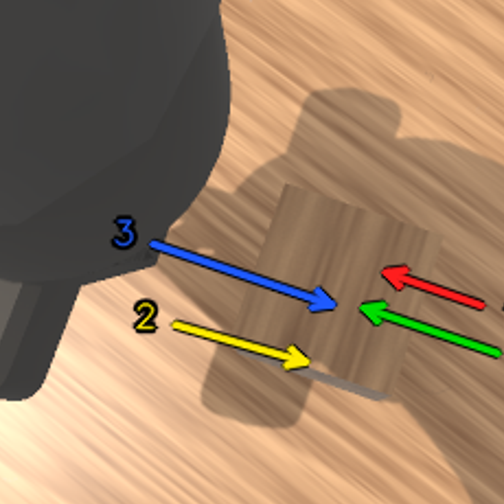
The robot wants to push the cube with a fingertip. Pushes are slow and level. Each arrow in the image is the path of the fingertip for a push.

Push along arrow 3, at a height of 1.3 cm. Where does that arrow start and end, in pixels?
From [153, 244] to [331, 304]

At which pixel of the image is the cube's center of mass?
[333, 299]

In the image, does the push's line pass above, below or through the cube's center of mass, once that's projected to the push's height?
Through it

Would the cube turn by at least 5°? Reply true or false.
false
